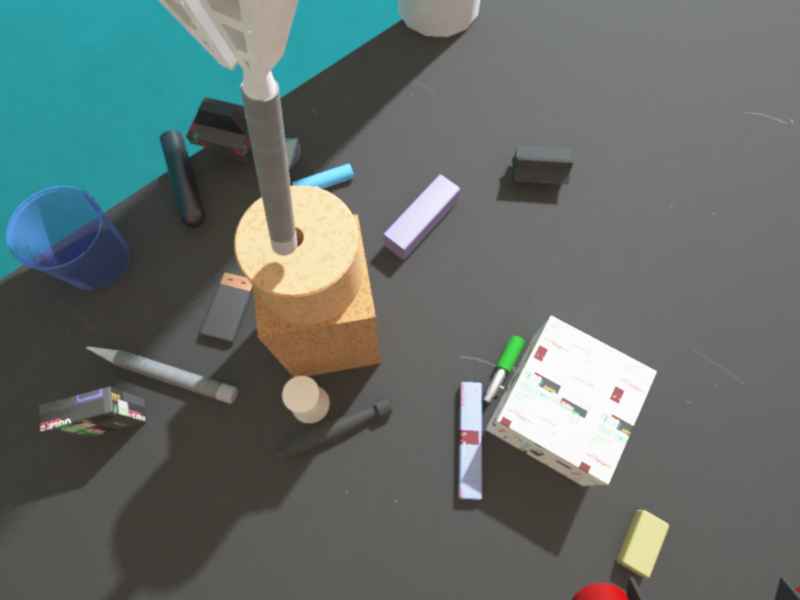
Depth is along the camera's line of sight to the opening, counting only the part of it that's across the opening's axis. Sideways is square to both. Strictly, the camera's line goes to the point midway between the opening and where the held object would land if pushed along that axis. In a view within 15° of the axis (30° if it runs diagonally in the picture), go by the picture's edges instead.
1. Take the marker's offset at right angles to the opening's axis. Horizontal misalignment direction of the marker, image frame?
left
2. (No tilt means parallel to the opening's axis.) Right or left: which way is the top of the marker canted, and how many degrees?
Right, 8 degrees
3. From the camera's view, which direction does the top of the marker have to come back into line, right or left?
Left
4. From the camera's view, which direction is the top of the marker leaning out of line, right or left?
Right
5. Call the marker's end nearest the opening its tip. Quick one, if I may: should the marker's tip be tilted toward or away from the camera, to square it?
Away
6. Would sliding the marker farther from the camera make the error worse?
No
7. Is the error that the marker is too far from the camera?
No
